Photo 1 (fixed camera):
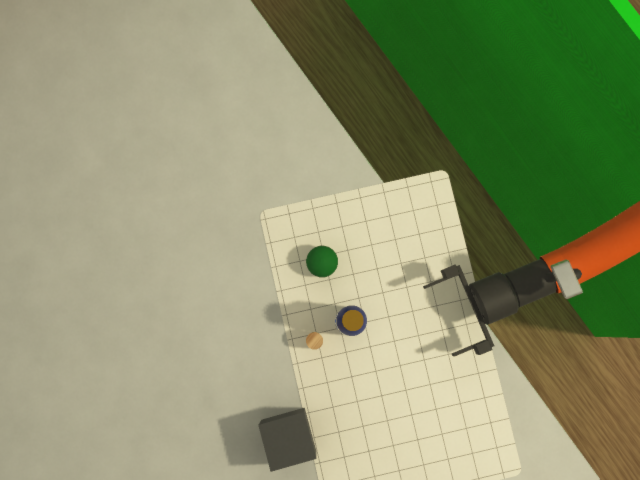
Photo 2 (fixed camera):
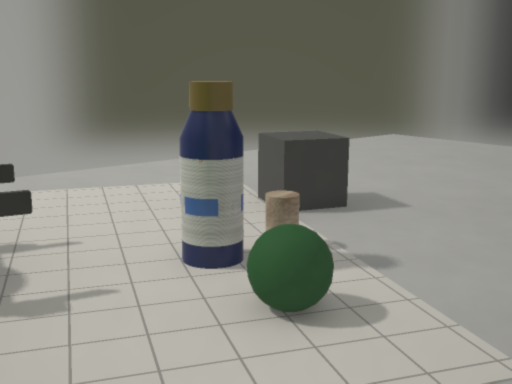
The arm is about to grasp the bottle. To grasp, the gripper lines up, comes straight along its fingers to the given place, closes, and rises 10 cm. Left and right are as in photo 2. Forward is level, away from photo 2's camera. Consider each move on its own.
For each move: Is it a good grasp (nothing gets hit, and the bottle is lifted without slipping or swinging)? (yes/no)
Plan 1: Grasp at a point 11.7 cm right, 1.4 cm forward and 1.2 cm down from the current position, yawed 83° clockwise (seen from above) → no
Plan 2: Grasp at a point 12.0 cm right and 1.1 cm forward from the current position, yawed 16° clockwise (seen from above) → yes
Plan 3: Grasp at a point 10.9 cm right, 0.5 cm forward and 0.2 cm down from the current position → no
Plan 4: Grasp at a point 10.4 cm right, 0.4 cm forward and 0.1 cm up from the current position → no
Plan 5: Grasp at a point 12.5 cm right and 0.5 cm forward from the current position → yes
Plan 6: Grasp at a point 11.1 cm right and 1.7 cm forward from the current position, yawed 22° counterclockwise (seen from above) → yes
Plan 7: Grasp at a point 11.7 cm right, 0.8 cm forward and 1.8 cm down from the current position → yes
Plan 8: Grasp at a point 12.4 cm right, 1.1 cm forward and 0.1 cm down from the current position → yes
